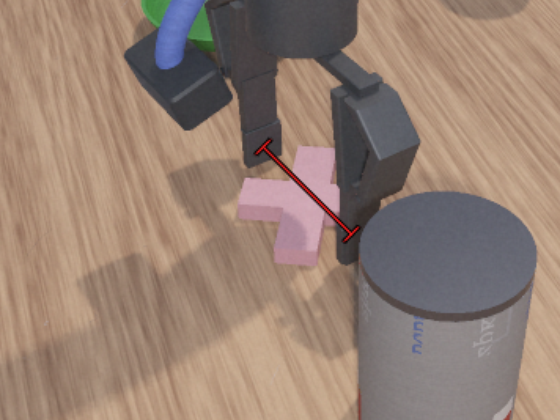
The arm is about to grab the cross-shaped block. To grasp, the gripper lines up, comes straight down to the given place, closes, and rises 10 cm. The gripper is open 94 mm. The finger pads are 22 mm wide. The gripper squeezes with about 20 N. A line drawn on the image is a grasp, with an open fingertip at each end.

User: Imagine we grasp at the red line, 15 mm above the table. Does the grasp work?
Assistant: No.
